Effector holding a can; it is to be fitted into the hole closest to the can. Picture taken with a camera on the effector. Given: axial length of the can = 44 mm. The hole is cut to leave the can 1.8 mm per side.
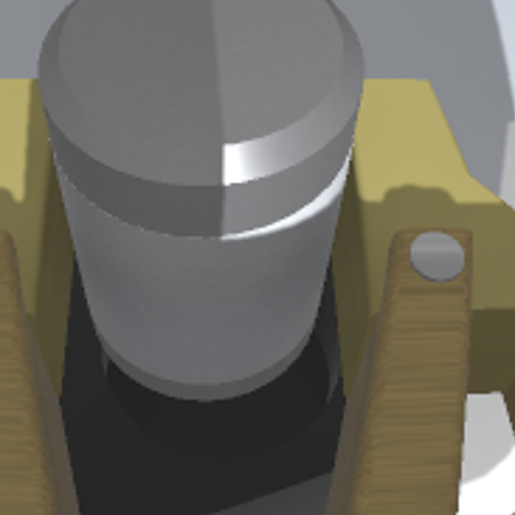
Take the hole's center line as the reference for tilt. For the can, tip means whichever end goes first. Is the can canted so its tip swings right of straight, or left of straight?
Right
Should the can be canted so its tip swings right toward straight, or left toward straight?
Left
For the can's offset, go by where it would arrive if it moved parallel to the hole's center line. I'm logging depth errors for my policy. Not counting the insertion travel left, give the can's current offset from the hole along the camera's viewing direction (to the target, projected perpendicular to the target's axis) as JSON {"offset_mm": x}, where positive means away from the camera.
{"offset_mm": 1.6}
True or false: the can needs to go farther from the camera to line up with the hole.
False
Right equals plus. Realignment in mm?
2.8 mm
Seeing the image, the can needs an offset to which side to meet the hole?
The right
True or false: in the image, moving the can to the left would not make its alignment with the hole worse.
False
